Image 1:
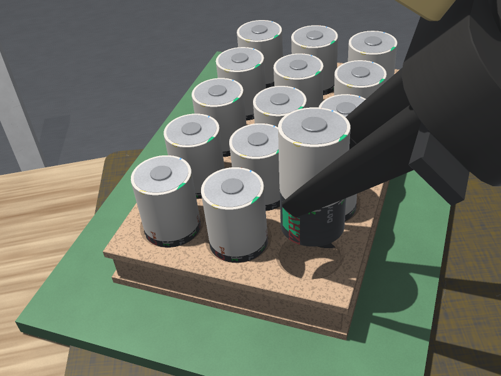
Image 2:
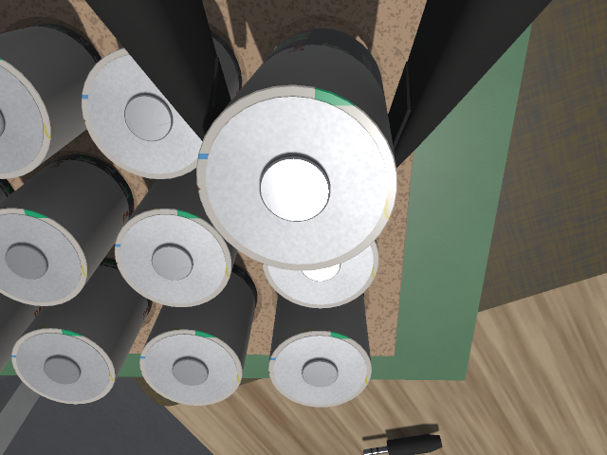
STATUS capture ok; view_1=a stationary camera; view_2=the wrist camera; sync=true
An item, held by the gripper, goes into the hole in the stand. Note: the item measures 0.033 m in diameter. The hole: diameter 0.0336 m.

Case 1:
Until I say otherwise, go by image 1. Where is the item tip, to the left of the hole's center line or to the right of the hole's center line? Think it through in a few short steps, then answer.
Tip at (312, 225), hole at (309, 252)
Gap along the axis ≈ 22.0 mm
Pushed straight in, it lands at (312, 253)
Its miss has a component of 2.9 px to the right
Scale that way ≈ 1.85 px/mm
Offset = 2.9 / 1.85 = 1.6 mm
Answer: right
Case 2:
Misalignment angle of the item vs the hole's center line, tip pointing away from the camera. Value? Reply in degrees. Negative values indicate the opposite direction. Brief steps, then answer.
Tip at (312, 225)
50 mm back along its center line: (313, 145)
If it were straight, that would be at (312, 149)
The difference has a component of 4.0 px further from the camera
At about 1.33 px/mm, that's 4.0 / 1.33 = 3.0 mm
Its tail end leans asin(3.0 / 50) = 3° that way, so its tip points nearer to the camera
Answer: -3
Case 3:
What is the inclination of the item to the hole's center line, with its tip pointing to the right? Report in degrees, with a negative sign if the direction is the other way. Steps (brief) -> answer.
Tip at (312, 225)
50 mm back along its center line: (313, 145)
If it were straight, that would be at (312, 149)
The difference has a component of 1.6 px to the right
At about 2.16 px/mm, that's 1.6 / 2.16 = 0.7 mm
Its tail end leans asin(0.7 / 50) = 1° that way, so its tip points to the left
Answer: -1
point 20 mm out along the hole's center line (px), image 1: (309, 227)
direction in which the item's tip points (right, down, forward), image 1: [0.05, 0.78, 0.62]
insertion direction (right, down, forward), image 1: [0.07, 0.74, 0.67]
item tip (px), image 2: (320, 93)
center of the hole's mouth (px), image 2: (321, 80)
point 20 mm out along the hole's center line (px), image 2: (320, 97)
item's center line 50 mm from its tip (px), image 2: (302, 162)
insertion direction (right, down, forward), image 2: [0.02, -0.48, 0.88]
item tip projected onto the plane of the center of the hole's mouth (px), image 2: (321, 75)
